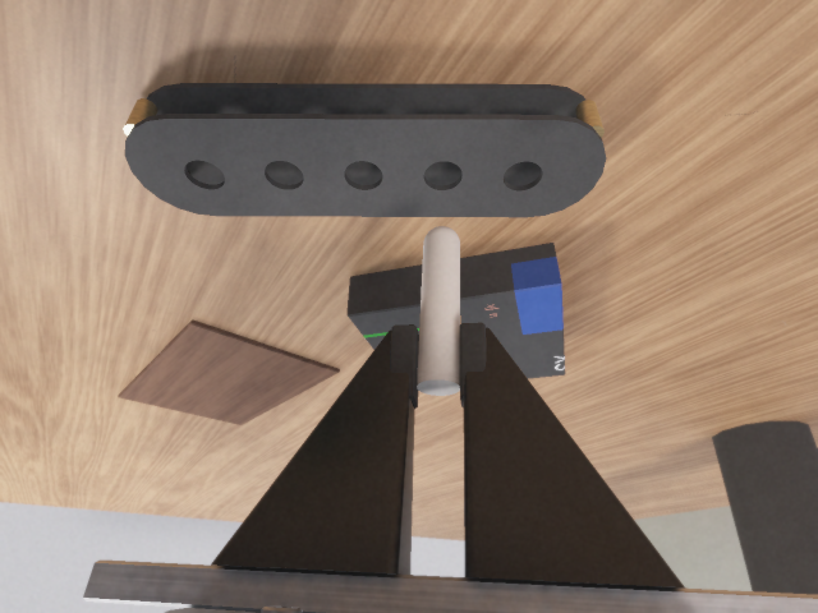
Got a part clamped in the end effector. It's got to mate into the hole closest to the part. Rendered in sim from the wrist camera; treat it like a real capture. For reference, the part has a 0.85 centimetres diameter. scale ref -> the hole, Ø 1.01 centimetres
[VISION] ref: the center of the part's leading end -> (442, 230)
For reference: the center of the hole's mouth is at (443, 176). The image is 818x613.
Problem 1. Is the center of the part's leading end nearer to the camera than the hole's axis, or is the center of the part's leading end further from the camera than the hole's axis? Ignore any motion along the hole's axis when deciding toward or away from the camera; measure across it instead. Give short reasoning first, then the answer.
Tip at (442, 230), hole at (443, 176)
Gap along the axis ≈ 20.0 mm
Pushed straight in, it lands at (439, 171)
Its miss has a component of 5.4 px nearer to the camera
Scale that way ≈ 2.92 px/mm
Offset = 5.4 / 2.92 = 1.8 mm
=> Nearer
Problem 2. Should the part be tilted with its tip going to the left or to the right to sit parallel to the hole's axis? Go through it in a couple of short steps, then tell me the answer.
Tip at (442, 230)
30 mm back along its center line: (439, 344)
If it were straight, that would be at (446, 343)
The difference has a component of 6.9 px to the left
At about 4.92 px/mm, that's 6.9 / 4.92 = 1.4 mm
Its back end leans asin(1.4 / 30) = 3° that way, so its tip points to the right
=> Left
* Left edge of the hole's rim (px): (423, 177)
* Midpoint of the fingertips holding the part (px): (439, 331)
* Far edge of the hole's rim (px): (443, 190)
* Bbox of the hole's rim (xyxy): [423, 161, 462, 190]
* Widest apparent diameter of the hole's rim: 39 px
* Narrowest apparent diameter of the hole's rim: 29 px
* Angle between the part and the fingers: 1°
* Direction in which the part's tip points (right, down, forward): [0.05, -0.86, 0.51]
